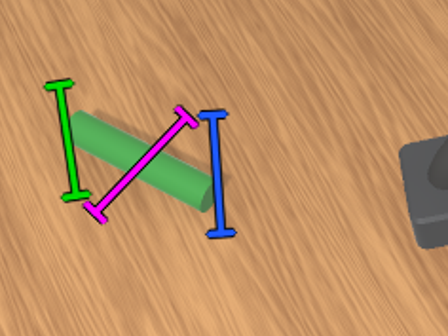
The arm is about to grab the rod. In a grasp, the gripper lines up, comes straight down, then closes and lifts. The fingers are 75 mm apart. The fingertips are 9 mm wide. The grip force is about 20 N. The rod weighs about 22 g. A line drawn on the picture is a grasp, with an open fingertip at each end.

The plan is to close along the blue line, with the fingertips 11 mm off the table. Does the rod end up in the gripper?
No.
